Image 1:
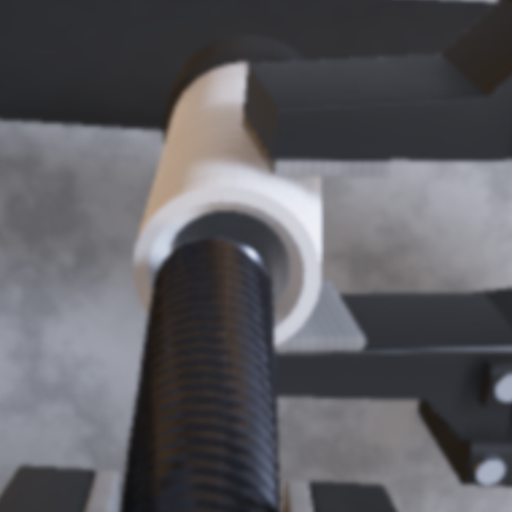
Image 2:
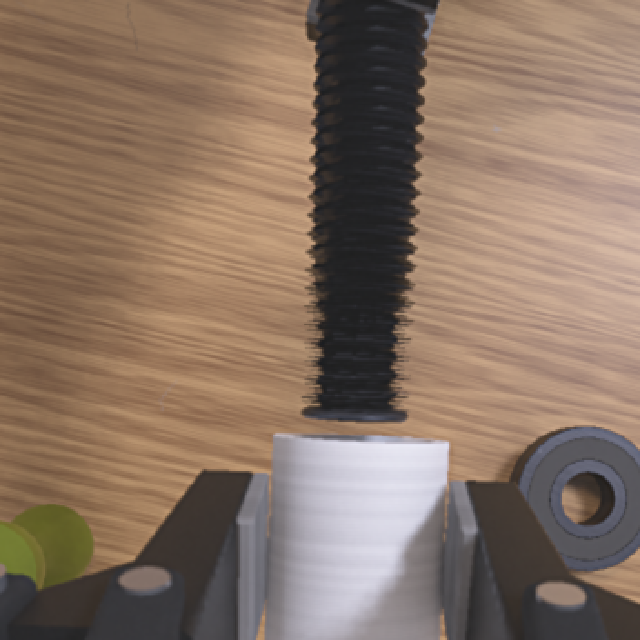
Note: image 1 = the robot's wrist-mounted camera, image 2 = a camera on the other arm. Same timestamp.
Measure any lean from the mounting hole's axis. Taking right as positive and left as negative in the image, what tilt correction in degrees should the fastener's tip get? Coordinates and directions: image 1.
2.5°
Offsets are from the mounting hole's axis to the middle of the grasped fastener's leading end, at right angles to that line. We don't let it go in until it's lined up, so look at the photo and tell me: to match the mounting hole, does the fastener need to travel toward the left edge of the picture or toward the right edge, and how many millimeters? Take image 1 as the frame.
Toward the right edge, 1.5 mm
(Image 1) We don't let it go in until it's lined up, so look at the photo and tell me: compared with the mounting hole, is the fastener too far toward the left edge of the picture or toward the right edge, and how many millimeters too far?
Toward the left edge, 1.5 mm
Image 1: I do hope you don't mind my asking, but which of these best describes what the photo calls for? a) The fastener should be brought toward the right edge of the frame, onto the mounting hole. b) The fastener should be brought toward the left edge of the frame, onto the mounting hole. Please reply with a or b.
a
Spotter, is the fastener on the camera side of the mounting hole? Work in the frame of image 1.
No
